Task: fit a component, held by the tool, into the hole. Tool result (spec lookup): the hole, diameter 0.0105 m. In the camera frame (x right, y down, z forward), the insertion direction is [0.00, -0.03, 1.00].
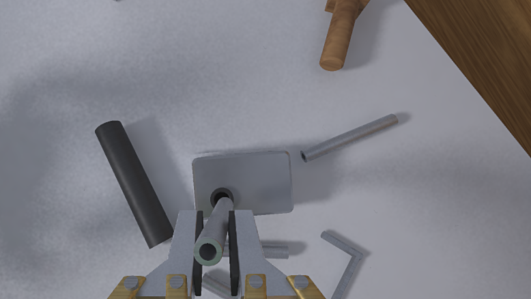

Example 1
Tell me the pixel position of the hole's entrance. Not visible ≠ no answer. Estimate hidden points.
[222, 199]
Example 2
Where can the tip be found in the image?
[225, 205]
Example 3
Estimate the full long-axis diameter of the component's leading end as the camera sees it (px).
16 px
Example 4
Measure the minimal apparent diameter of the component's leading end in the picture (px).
16 px
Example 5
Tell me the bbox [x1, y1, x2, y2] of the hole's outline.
[214, 192, 229, 207]
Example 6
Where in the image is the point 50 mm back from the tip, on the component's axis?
[216, 227]
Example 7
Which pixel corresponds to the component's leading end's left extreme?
[216, 205]
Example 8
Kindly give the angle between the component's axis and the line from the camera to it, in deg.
12°
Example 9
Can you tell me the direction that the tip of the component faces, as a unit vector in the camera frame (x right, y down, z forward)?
[0.11, -0.04, 0.99]
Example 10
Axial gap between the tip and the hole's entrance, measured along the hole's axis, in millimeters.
Hard to tell when looking along the axis: about 5 to 25 mm. A side view would settle it.
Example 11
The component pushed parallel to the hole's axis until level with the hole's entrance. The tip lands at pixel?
[224, 201]
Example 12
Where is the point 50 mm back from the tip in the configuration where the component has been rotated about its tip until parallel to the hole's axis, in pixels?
[229, 227]
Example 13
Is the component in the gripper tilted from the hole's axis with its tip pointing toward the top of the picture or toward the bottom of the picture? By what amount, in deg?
0°
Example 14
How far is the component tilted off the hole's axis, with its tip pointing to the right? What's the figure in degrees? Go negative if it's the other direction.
+6
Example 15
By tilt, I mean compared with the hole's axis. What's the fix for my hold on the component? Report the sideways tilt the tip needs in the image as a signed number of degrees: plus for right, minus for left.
-6°
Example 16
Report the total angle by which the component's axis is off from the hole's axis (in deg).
6°
